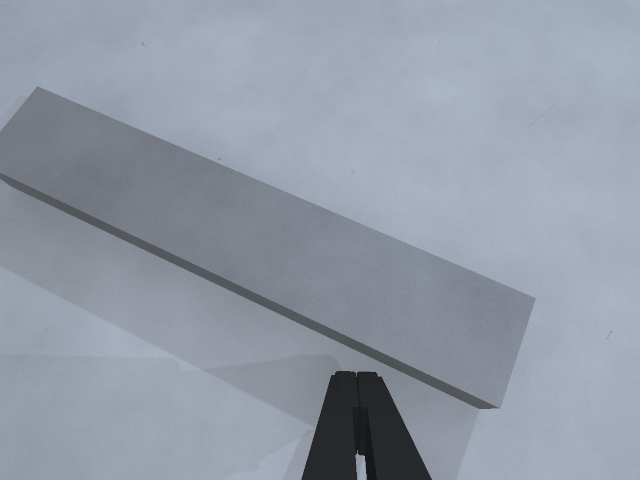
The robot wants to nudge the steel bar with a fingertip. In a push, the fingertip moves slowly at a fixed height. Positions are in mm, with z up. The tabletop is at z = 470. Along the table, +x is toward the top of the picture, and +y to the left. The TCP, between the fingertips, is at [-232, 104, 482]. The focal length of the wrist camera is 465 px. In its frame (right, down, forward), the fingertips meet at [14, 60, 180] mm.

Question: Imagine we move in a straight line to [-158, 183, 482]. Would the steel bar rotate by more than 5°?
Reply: No

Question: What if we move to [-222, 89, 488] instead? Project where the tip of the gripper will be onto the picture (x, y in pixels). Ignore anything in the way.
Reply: [394, 366]

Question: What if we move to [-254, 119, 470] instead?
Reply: [317, 453]

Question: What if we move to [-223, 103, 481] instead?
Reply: [357, 368]

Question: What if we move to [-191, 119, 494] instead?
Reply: [316, 282]
